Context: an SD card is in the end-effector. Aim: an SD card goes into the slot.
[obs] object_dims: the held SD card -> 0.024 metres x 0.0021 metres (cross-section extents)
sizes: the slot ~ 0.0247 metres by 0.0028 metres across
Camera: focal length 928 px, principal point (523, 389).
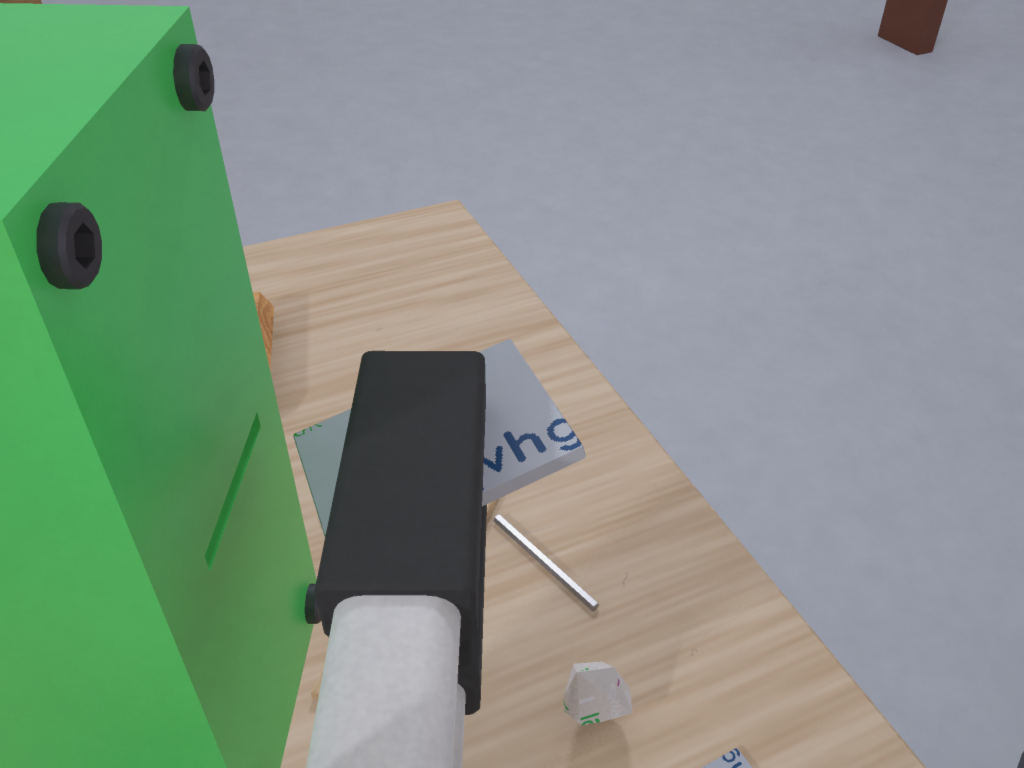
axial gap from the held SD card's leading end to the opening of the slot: 10.2 mm
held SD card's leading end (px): (313, 499)
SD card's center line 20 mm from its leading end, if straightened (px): (475, 502)
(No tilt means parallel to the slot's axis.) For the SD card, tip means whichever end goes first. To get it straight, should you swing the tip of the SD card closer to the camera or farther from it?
farther
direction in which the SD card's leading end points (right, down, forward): [-0.90, 0.41, -0.14]
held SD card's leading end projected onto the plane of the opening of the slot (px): (232, 497)
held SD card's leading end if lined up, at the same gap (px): (316, 487)
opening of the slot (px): (235, 485)
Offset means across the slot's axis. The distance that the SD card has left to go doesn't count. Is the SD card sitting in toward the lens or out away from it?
in
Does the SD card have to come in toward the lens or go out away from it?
out
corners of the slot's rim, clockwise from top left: (257, 411), (260, 426), (209, 571), (204, 556)
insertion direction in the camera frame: [-1.00, -0.02, 0.01]
